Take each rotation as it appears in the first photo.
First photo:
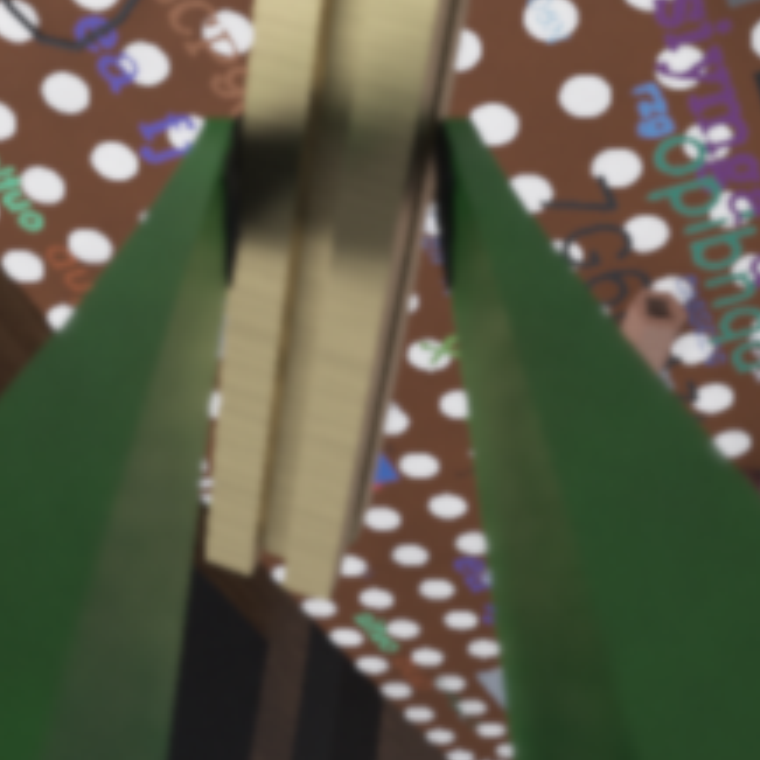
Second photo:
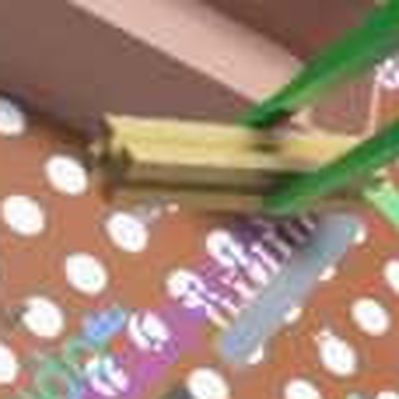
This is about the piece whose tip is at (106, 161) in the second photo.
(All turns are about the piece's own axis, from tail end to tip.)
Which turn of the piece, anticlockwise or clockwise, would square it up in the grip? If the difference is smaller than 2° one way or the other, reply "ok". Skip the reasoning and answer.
Anticlockwise

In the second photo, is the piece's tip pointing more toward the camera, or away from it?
Toward

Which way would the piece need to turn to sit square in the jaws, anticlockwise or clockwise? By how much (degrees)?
Anticlockwise, 19°
